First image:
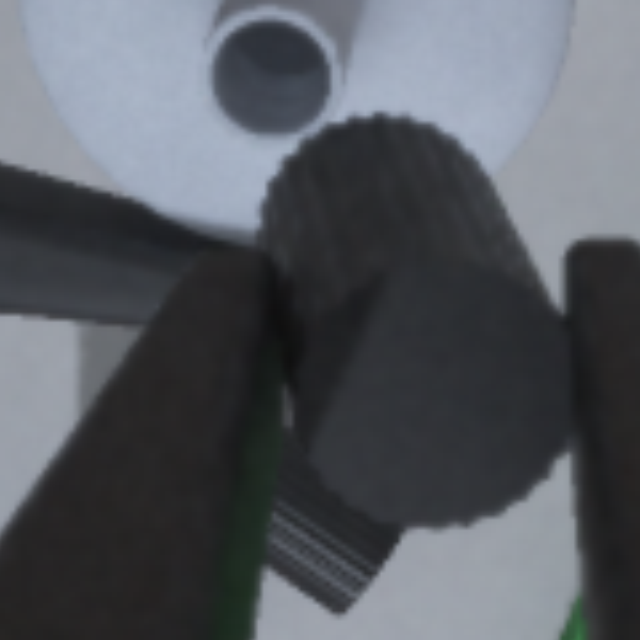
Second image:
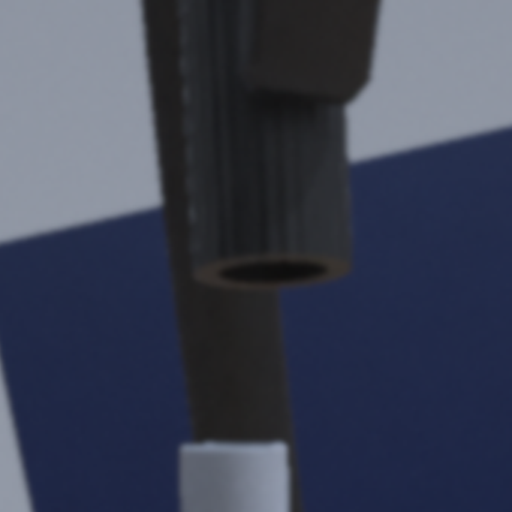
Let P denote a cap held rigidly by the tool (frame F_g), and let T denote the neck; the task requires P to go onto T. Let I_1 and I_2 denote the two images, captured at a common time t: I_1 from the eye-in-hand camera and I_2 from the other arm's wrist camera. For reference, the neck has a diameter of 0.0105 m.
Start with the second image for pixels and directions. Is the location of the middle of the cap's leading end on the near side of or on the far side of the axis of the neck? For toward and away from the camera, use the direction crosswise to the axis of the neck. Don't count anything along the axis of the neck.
far side

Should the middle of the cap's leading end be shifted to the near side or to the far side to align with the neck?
near side

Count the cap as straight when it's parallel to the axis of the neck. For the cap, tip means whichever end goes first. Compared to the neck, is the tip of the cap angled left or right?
Right.

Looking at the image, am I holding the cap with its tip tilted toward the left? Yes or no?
No

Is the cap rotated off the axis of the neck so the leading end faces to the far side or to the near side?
near side

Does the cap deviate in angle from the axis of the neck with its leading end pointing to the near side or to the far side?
near side
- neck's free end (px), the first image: [271, 78]
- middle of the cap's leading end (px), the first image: [379, 231]
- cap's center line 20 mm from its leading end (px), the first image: [415, 331]
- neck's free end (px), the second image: [233, 446]
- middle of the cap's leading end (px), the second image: [273, 272]
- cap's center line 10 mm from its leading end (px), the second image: [268, 170]
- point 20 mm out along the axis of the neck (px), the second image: [228, 232]
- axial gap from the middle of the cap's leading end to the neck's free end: 16.9 mm
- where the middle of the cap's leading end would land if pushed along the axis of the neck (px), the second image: [275, 442]
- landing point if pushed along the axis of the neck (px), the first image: [386, 160]
